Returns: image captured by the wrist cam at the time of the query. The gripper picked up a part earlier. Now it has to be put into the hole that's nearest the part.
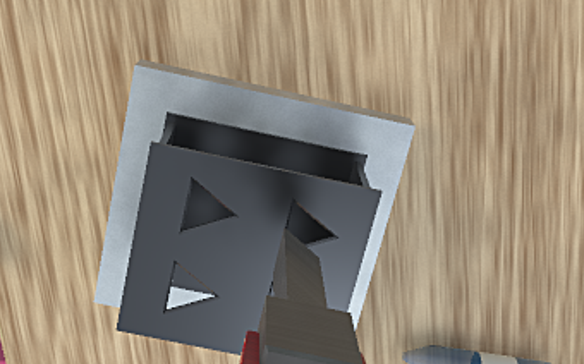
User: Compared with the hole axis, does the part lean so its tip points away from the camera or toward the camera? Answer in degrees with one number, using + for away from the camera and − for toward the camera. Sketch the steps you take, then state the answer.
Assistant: If it were straight, the part would be seen about 25° from end-on
It's seen about 21° from end-on
Its tail end leans 25 - 21 = 4° toward the camera, so its tip points away from the camera
Answer: +4
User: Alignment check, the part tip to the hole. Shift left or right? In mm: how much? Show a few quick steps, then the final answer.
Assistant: Tip at (292, 252), hole at (303, 230)
Gap along the axis ≈ 18.1 mm
Pushed straight in, it lands at (291, 232)
Its miss has a component of 12.5 px left
Scale that way ≈ 2.56 px/mm
Offset = 12.5 / 2.56 = 4.9 mm
Answer: Right, 4.9 mm
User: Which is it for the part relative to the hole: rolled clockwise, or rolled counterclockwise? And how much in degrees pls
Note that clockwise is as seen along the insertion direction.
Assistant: 0 deg
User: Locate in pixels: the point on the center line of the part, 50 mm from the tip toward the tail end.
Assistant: (296, 313)
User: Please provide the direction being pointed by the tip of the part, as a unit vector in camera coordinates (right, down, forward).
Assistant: [0.01, -0.23, 0.97]
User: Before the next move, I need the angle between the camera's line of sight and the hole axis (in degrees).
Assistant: 24 deg
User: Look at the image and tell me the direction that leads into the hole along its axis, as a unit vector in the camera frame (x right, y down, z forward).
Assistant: [0.01, -0.29, 0.96]
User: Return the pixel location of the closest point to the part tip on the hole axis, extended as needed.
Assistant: (305, 250)
